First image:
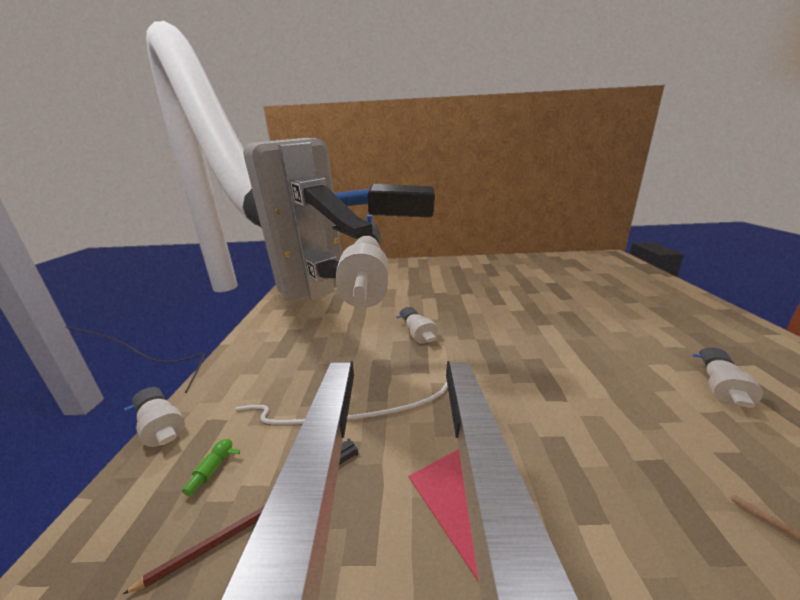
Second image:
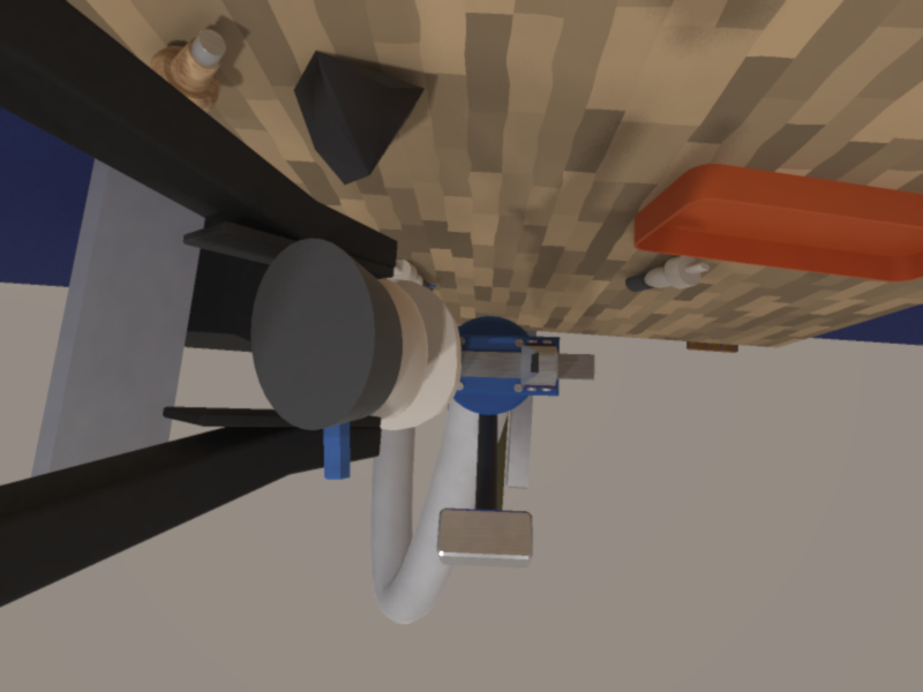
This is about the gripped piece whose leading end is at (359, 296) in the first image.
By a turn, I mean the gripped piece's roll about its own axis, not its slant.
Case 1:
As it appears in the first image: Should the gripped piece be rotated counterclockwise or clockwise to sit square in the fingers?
counterclockwise
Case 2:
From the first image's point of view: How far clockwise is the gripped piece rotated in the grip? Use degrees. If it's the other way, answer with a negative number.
6
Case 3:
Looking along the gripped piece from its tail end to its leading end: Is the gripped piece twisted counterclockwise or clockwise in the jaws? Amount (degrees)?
counterclockwise, 6°
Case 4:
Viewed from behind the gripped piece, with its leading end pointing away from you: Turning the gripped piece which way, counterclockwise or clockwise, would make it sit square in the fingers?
clockwise
